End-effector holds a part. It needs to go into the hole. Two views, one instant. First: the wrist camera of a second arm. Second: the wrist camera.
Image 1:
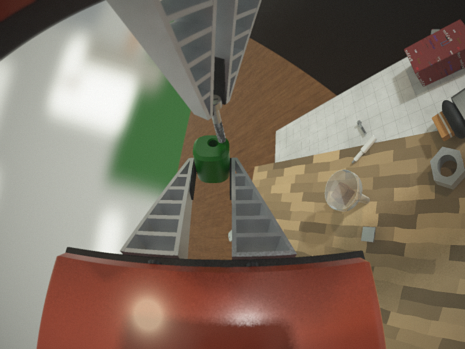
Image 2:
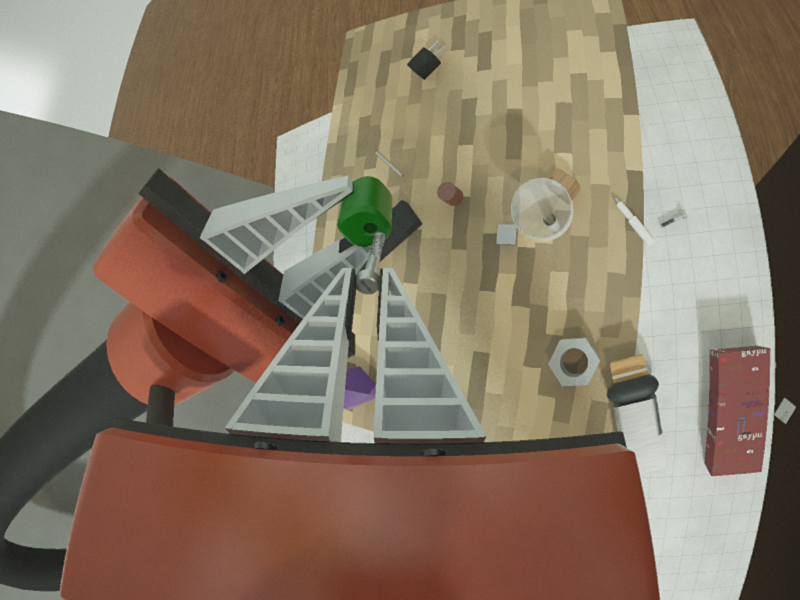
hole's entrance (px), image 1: (213, 142)
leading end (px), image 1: (221, 140)
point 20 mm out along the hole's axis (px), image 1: (210, 110)
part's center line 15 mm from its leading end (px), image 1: (216, 118)
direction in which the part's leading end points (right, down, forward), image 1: [0.13, 0.53, 0.84]
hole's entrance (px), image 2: (370, 229)
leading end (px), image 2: (380, 236)
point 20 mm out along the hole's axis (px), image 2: (366, 270)
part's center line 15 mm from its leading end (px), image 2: (372, 263)
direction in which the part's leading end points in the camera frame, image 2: [0.12, -0.71, 0.70]
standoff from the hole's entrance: 0.3 mm
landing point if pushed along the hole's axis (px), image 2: (380, 235)
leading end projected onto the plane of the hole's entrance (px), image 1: (221, 140)
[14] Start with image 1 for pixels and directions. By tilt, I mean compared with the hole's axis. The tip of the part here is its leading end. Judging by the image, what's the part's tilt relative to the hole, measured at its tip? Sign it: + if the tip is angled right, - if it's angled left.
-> 7°
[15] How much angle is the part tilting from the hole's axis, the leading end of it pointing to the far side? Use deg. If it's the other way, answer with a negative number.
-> 3
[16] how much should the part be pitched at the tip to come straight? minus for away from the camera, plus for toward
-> +3°
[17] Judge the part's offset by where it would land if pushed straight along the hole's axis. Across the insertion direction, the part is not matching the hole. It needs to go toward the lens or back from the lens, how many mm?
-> Toward the lens, 0.9 mm.
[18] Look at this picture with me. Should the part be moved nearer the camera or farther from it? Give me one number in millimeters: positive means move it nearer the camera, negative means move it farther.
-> +0.9 mm
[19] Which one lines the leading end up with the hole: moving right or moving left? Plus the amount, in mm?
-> 4.3 mm left
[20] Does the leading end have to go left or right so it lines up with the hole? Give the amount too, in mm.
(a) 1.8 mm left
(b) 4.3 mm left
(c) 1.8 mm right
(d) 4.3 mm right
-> b
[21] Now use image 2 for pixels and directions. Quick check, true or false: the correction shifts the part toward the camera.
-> True
